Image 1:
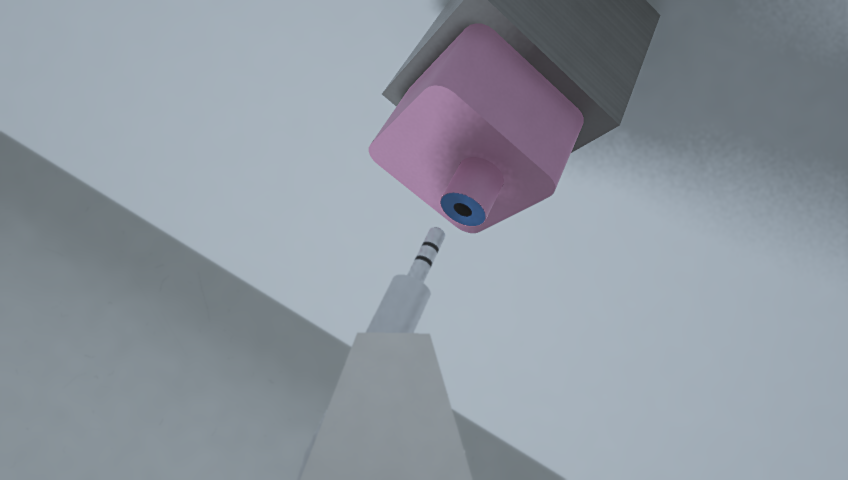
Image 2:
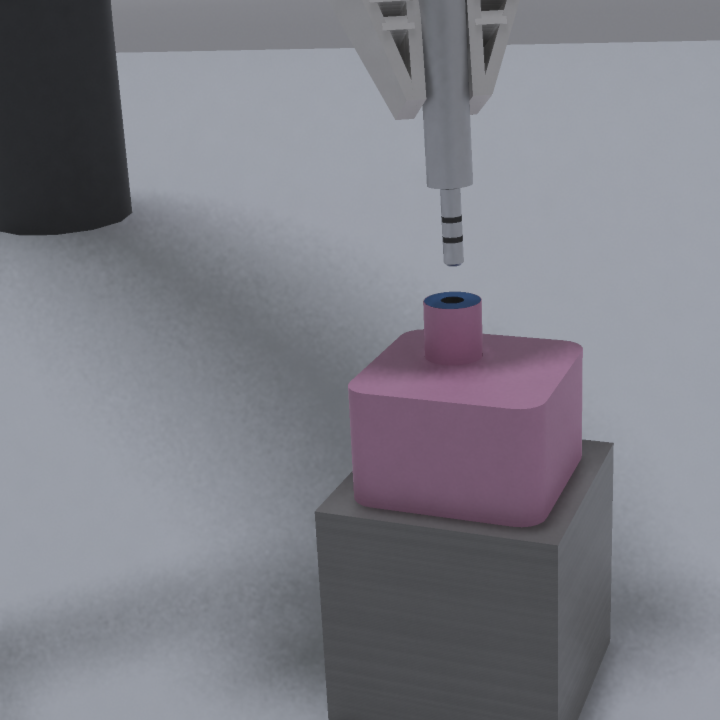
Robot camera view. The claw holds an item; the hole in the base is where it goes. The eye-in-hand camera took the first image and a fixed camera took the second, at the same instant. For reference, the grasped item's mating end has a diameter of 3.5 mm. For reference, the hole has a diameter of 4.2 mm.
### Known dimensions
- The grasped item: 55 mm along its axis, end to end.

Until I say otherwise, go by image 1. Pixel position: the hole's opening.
(462, 209)
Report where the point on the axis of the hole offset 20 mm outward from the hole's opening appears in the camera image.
(422, 286)
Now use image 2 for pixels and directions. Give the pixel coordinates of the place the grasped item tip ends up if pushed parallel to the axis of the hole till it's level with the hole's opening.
(454, 304)
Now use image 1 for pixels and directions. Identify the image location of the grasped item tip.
(438, 231)
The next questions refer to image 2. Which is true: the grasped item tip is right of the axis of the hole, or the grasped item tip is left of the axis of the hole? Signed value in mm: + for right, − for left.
+0.4
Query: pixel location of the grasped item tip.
(453, 264)
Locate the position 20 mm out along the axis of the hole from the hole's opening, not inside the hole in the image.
(449, 188)
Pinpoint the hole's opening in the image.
(452, 300)
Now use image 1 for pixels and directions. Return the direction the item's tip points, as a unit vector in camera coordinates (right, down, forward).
[0.38, -0.76, 0.52]
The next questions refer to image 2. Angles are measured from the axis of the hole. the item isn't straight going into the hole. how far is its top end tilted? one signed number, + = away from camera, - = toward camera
+2°
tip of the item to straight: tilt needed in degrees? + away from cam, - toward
+2°
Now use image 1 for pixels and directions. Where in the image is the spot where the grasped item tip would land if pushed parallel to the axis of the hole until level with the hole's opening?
(452, 205)
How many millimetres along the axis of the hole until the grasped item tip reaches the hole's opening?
7.2 mm
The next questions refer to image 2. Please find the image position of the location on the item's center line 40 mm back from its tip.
(442, 27)
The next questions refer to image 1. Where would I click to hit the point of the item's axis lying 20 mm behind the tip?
(398, 313)
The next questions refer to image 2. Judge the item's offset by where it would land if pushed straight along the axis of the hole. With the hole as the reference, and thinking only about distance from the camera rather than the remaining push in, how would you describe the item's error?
Closer to the camera than the target
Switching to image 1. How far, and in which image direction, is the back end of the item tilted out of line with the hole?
2° to the right
